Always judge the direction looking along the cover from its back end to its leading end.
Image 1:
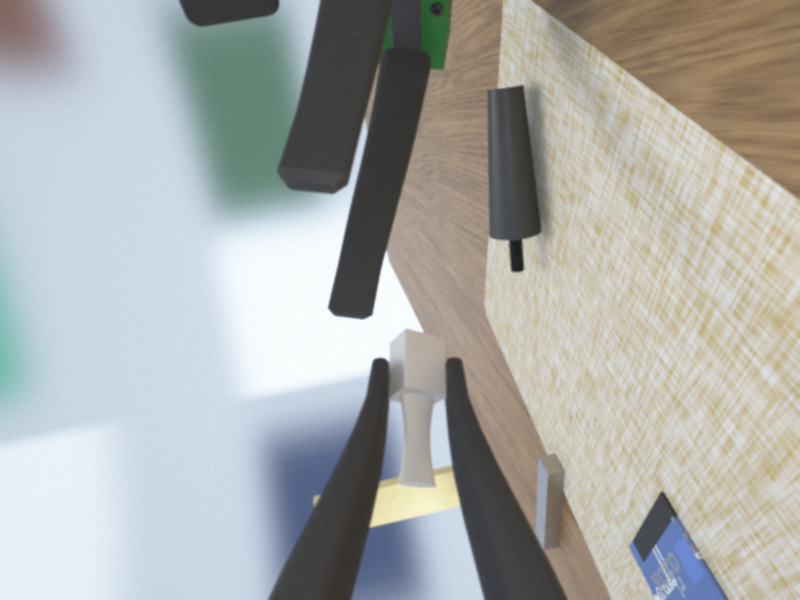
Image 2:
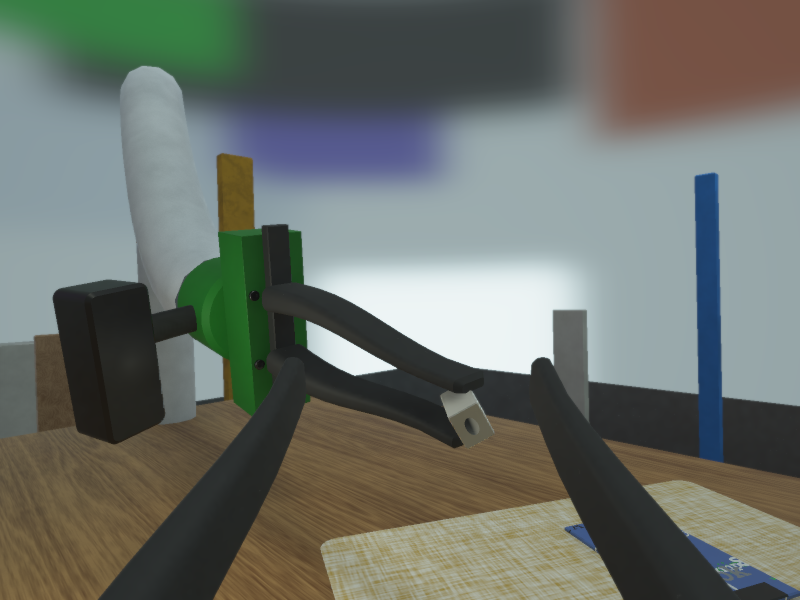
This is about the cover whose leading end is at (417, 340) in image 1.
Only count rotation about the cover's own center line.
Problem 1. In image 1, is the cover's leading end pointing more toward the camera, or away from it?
Away
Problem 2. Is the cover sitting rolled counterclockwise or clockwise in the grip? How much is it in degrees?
29° clockwise
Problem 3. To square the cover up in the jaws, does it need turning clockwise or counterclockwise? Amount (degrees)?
29° counterclockwise
